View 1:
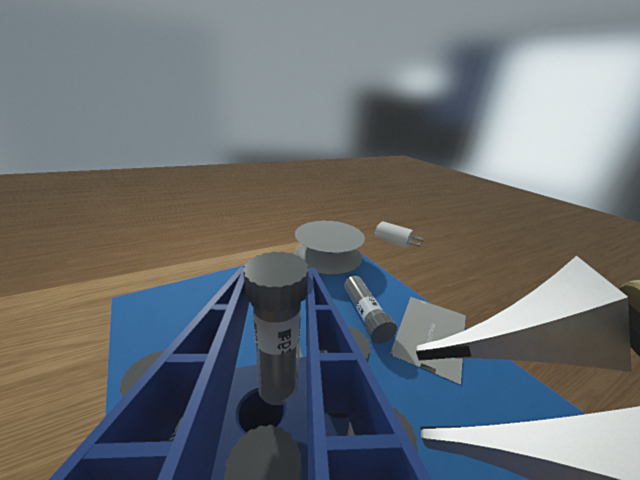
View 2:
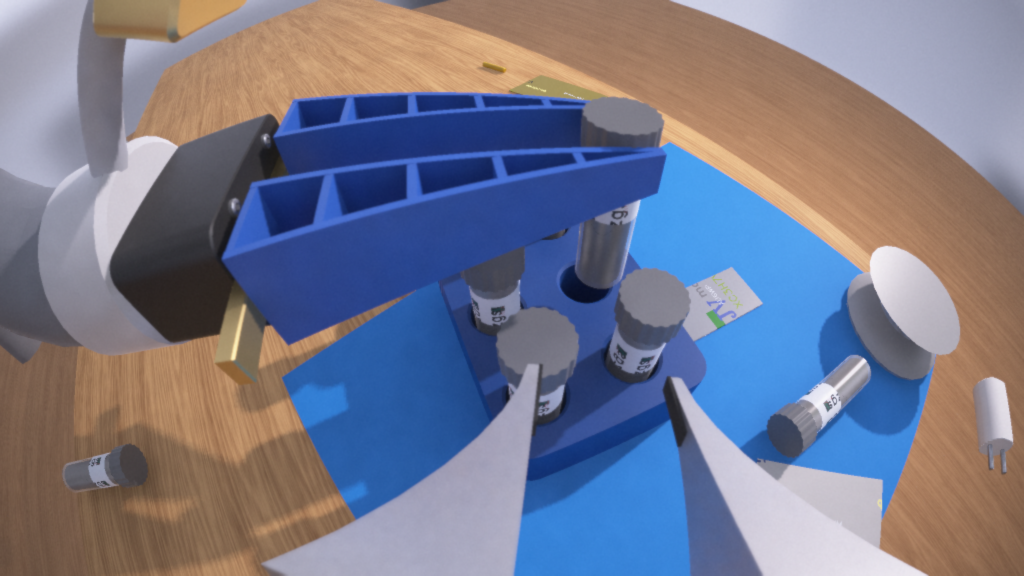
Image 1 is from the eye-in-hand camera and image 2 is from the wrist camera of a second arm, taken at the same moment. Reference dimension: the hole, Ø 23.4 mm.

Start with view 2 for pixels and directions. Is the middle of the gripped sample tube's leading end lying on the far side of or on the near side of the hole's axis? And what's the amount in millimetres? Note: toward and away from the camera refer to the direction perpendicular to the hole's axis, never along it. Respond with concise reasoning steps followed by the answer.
View 2: lower end at [598, 271], hole at [585, 280]
View 1: lower end at [278, 386], hole at [261, 410]
Let g be the gap along the axis, d the offset away from view 2's camera, and s the offset to the right in view 2
s ≈ 5.2 mm
In view 2 it looks 4.7 mm out along the axis: 0.64 g + 0.77 d - 0.02 s = 4.7
In view 1 it looks 9.2 mm across the axis (right is positive): -0.81 d + 0.59 s = 9.2
Solving: g = 16.6 mm, d = -7.6 mm
So: 7.6 mm to the near side
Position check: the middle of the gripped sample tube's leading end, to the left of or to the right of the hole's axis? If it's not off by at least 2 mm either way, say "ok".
Right
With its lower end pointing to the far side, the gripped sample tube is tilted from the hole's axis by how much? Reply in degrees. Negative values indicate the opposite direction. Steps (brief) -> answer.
If it were straight, the gripped sample tube would be seen about 42° from end-on
It's seen about 42° from end-on
Its top leans 42 - 42 = 0°
So: 0
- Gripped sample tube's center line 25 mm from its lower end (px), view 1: [278, 352]
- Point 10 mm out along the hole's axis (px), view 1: [260, 398]
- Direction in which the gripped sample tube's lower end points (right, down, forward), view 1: [-0.06, 0.89, 0.46]
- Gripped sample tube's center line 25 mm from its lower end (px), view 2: [606, 226]
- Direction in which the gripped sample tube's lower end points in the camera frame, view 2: [0.04, 0.62, 0.78]
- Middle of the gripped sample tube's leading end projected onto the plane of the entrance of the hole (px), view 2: [594, 295]
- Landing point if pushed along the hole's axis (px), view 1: [278, 406]
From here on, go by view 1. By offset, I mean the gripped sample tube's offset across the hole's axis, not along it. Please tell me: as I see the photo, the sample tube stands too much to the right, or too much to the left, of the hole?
Too much to the right
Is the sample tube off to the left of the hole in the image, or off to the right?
It's off to the right.
